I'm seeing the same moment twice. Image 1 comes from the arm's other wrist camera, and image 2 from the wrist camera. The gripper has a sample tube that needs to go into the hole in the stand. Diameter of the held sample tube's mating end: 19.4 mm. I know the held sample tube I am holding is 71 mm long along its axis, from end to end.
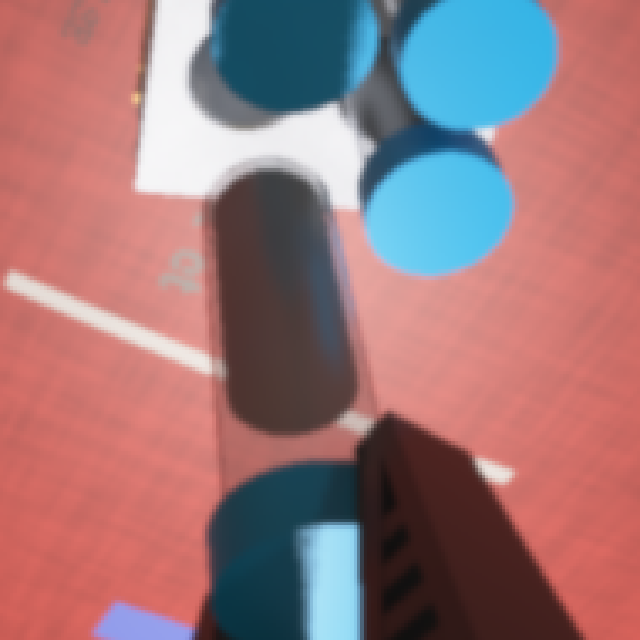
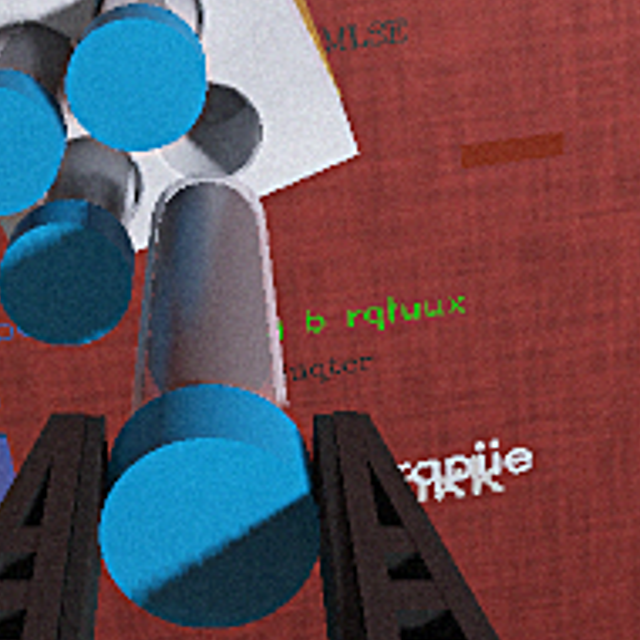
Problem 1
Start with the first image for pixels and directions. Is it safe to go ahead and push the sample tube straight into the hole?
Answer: Yes. It's lined up and straight, so slide it straight in.
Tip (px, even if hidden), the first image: (266, 207)
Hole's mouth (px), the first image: (248, 76)
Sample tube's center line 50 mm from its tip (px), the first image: (301, 452)
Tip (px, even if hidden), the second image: (208, 222)
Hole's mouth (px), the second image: (206, 133)
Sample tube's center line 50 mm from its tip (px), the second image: (209, 408)
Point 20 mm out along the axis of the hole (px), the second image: (206, 174)
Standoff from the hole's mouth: 40.2 mm
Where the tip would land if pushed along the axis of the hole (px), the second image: (207, 132)
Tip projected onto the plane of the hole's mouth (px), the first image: (248, 77)
